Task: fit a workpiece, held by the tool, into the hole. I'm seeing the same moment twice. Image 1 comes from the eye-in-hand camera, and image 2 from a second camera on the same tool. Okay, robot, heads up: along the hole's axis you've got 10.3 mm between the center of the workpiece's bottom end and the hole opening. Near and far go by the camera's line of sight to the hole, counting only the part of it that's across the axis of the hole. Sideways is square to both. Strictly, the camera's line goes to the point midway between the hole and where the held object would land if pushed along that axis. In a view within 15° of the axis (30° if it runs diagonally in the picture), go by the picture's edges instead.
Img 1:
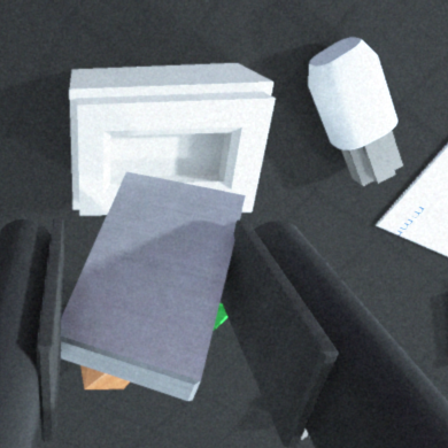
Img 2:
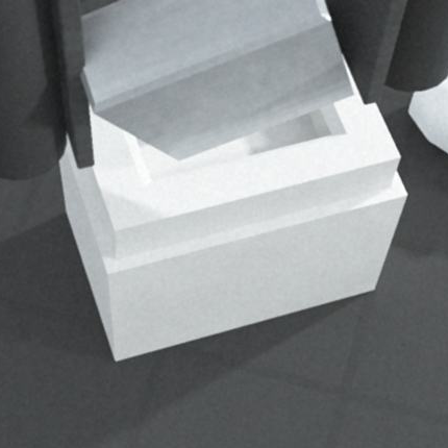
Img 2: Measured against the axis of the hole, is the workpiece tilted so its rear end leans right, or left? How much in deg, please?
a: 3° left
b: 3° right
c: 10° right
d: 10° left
d

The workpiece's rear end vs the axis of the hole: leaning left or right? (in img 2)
left

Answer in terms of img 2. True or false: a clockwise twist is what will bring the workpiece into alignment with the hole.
False

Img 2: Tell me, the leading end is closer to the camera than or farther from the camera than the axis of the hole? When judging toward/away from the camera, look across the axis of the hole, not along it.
closer

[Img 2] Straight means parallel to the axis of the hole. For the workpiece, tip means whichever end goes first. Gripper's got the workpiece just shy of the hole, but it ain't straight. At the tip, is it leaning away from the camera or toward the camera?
Away

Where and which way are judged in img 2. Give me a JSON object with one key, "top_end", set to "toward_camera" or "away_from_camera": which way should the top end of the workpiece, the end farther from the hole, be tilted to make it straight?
{"top_end": "away_from_camera"}
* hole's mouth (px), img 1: (169, 161)
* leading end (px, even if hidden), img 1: (181, 196)
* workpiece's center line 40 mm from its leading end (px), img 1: (130, 346)
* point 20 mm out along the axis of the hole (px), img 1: (185, 193)
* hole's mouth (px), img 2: (230, 118)
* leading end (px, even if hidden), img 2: (255, 96)
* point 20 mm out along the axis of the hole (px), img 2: (238, 25)
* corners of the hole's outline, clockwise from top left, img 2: (126, 108), (305, 65), (333, 128), (150, 174)
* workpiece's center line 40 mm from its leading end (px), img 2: (201, 31)
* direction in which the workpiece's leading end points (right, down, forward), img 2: [0.19, -0.10, 0.98]
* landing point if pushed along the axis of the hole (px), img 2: (250, 140)
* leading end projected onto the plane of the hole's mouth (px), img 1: (174, 179)

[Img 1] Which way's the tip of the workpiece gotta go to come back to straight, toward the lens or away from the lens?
Away

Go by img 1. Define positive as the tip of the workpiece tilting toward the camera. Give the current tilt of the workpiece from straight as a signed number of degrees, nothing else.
11
